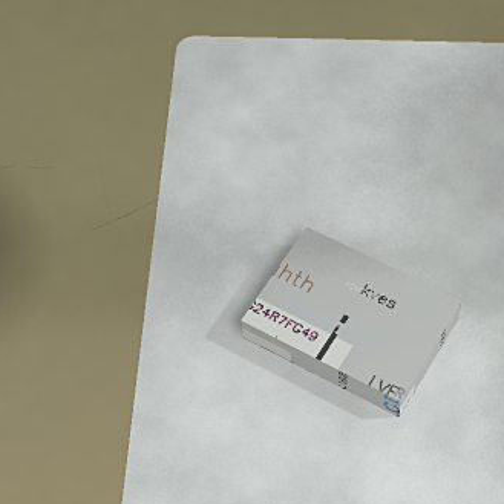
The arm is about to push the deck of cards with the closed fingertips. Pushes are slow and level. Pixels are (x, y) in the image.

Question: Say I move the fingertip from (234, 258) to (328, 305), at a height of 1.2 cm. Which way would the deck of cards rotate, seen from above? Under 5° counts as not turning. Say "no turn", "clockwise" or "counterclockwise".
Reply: no turn
